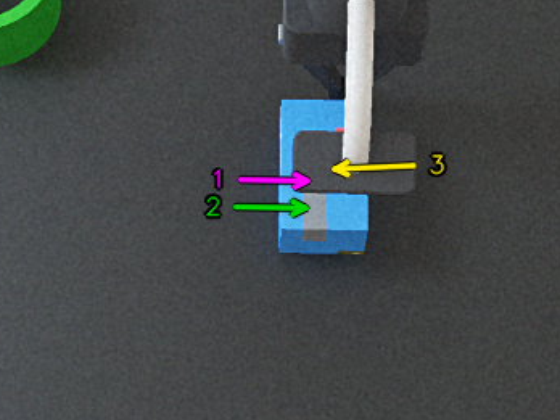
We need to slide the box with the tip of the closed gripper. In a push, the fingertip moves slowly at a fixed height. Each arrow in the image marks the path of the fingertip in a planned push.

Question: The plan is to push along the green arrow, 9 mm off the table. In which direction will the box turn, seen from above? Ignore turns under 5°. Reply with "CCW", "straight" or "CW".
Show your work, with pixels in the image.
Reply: The push goes from (235, 206) to (305, 208).
In the image, it goes mostly right.
The center of mass is at (322, 176). Projected to the push's height, it's at (321, 183).
The push's line passes below the center of mass.
Pushing right, below the center of mass, turns it counterclockwise.
Answer: CCW
